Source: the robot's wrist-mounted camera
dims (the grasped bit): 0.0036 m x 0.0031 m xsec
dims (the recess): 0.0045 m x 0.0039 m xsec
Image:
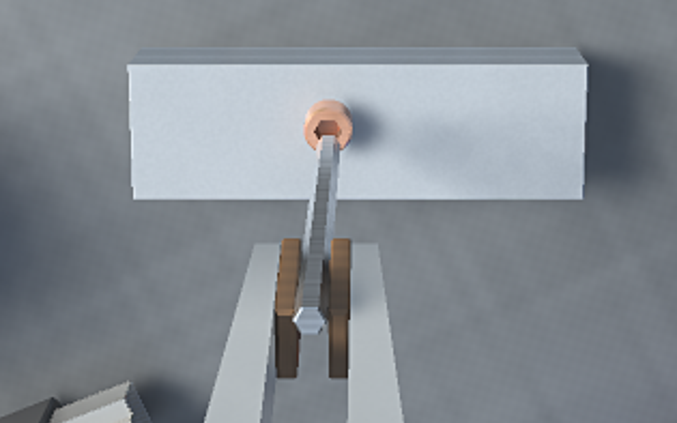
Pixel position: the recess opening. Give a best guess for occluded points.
(328, 131)

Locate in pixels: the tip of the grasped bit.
(328, 144)

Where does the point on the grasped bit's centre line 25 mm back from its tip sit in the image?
(322, 199)

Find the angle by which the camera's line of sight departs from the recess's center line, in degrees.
16.6

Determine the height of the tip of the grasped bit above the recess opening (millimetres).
6.6

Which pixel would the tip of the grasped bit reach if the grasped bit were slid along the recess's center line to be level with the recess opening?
(329, 131)

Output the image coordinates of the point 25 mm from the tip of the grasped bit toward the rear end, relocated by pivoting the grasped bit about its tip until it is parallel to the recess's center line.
(323, 200)

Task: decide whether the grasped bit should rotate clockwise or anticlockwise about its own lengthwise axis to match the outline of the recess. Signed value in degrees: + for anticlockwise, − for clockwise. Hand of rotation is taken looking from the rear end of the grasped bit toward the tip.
0.0

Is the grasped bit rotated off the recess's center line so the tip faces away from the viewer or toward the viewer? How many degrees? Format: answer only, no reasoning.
0.1 degrees away

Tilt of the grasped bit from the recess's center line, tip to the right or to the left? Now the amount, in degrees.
0.1 degrees right
